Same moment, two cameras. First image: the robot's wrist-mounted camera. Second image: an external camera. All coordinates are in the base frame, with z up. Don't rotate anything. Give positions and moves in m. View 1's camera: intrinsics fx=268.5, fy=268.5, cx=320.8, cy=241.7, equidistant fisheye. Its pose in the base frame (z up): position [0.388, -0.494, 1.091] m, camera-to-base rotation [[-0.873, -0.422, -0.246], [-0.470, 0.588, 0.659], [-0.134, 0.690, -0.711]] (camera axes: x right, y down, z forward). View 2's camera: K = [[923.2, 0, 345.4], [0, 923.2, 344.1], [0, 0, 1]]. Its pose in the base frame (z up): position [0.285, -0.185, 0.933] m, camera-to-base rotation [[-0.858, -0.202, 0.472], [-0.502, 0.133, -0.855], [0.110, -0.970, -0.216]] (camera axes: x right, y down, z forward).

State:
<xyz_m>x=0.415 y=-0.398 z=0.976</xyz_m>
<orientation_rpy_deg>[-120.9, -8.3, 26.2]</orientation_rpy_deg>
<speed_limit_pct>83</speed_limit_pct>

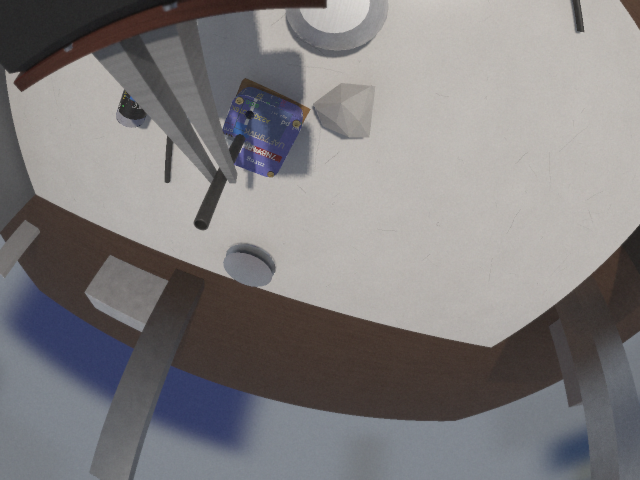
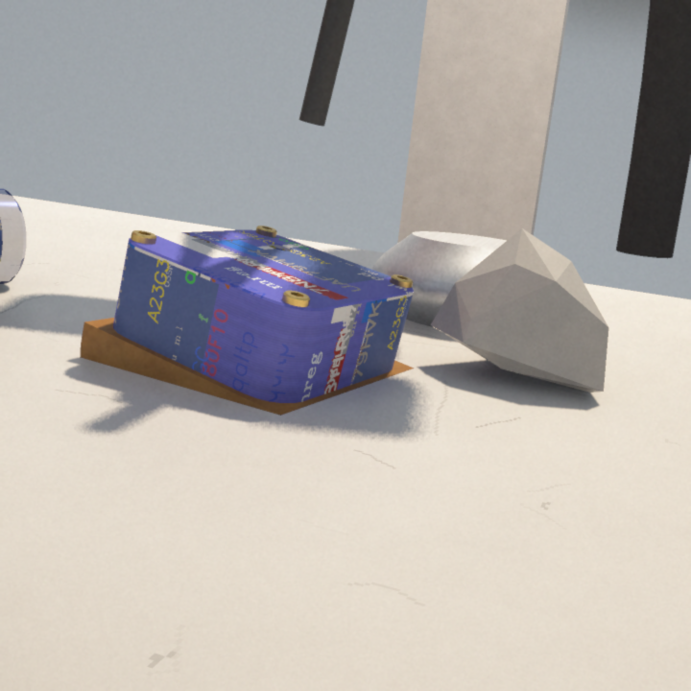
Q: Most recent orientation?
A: [-120.9, -8.3, 26.2]
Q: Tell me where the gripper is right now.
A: x=0.415 y=-0.398 z=0.976
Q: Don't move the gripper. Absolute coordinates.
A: x=0.415 y=-0.398 z=0.976
